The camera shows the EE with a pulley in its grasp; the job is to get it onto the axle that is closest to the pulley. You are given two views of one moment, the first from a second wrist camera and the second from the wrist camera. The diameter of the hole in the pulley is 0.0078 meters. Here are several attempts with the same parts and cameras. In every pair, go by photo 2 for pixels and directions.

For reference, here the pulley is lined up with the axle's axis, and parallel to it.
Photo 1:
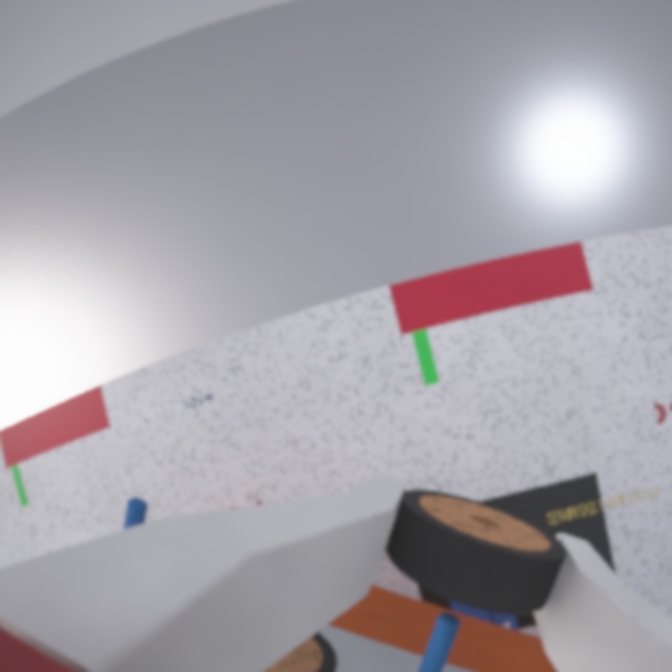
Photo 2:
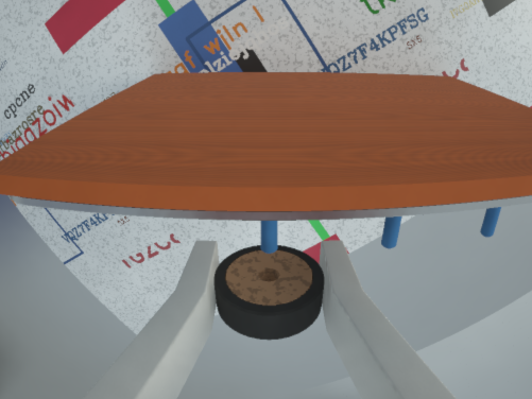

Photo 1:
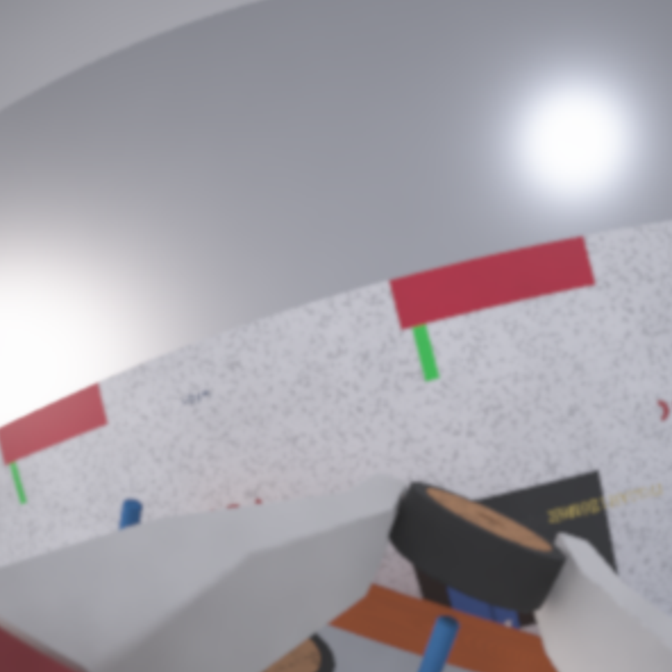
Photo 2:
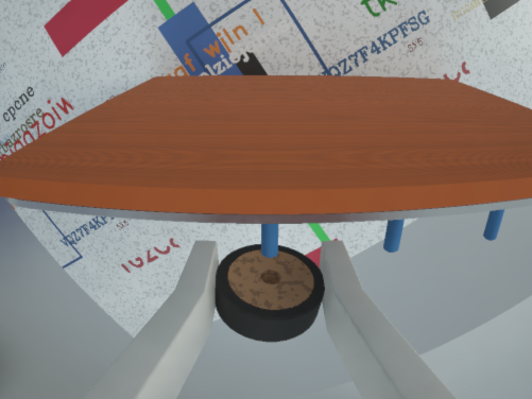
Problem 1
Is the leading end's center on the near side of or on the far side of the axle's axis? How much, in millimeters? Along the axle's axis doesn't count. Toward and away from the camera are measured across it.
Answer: far side, 2.2 mm

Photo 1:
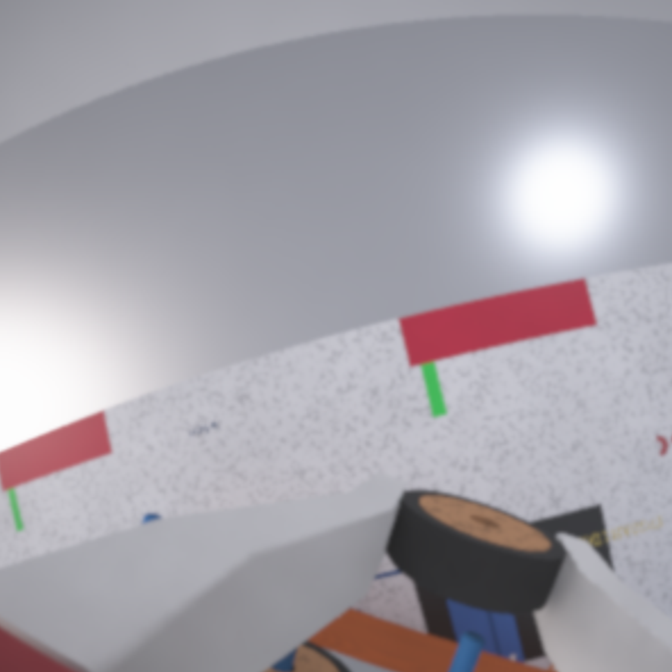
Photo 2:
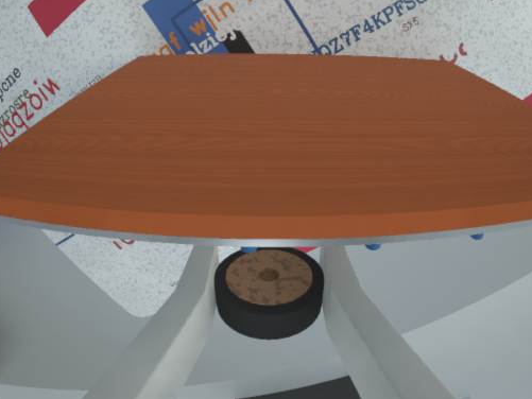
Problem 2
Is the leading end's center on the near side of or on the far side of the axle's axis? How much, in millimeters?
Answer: far side, 0.7 mm

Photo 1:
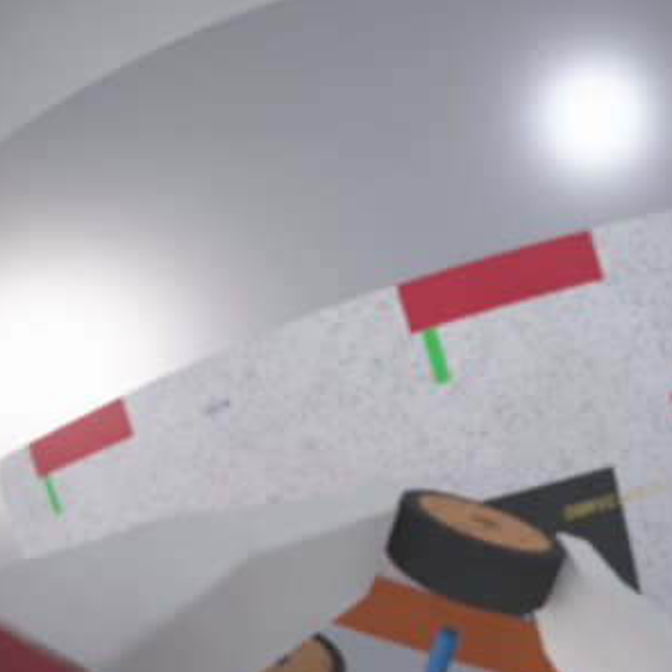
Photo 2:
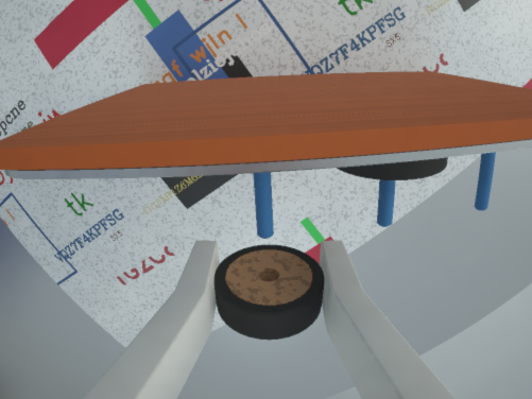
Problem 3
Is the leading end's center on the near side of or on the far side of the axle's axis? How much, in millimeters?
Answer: near side, 0.8 mm

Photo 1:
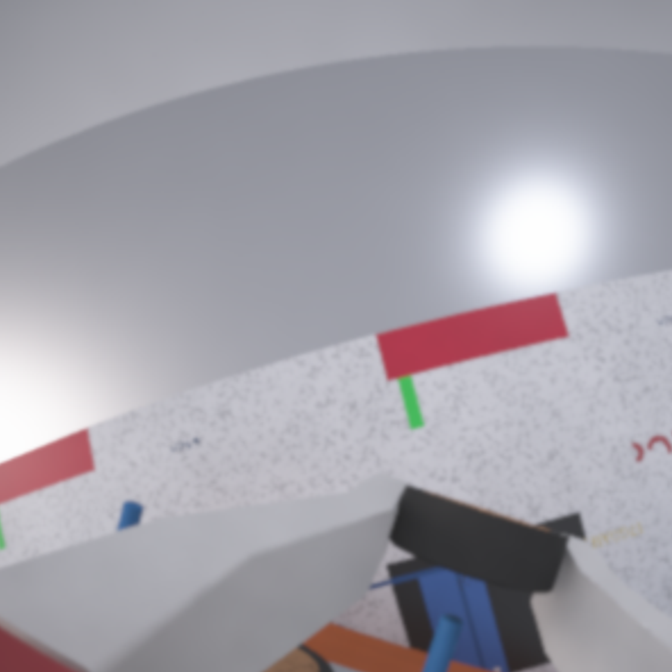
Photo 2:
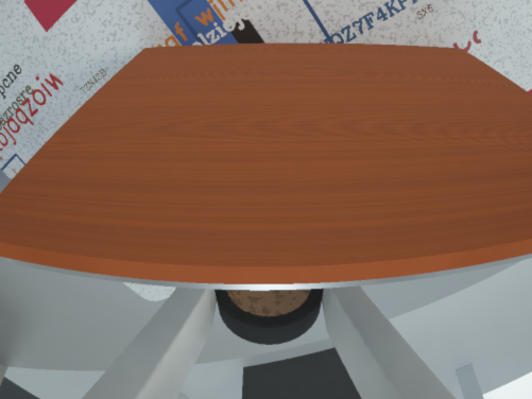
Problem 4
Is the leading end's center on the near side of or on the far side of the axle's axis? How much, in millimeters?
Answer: near side, 0.5 mm
